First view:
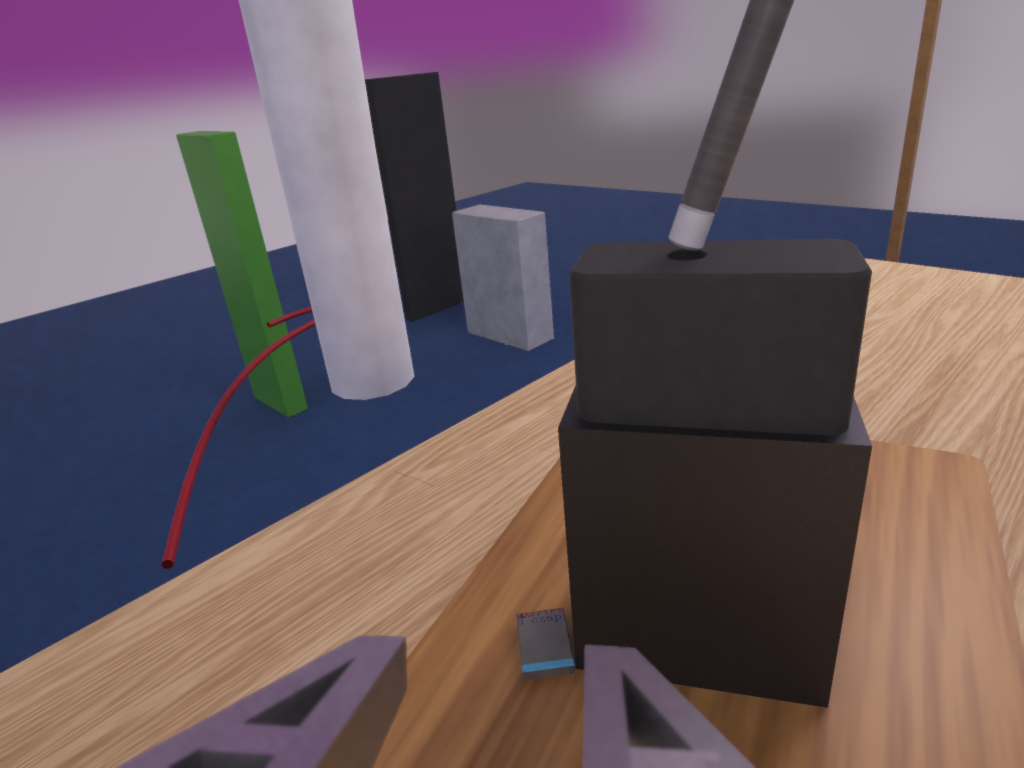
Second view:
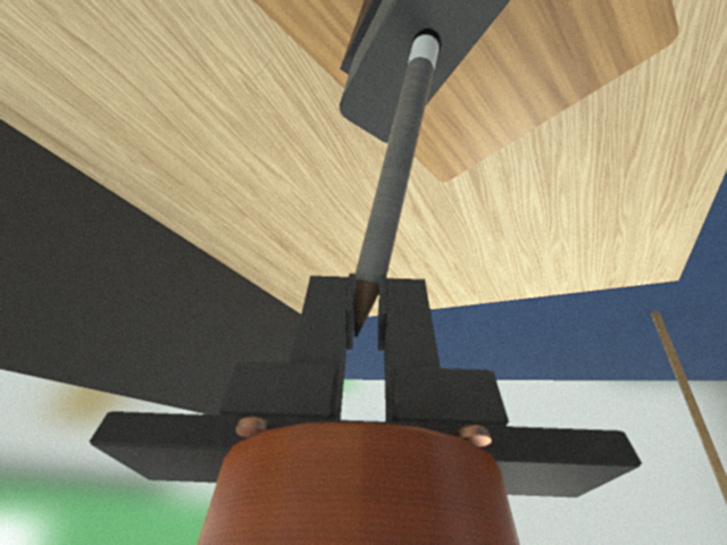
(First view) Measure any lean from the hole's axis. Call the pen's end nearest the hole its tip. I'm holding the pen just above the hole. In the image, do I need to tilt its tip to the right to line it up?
Yes

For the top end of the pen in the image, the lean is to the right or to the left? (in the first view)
right

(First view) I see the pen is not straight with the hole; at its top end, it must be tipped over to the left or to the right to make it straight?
It must be tipped to the left.
